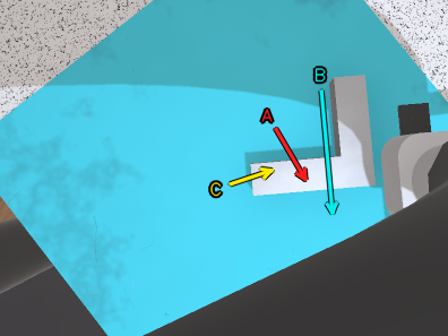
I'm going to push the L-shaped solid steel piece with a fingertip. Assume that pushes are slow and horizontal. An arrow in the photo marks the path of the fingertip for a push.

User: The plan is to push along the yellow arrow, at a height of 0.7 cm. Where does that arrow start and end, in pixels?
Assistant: From (230, 184) to (271, 170)

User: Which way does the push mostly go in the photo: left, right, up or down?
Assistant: right

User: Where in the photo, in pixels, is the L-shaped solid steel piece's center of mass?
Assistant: (326, 151)

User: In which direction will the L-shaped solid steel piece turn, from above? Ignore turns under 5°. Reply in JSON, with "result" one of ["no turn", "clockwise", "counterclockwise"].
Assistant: {"result": "no turn"}
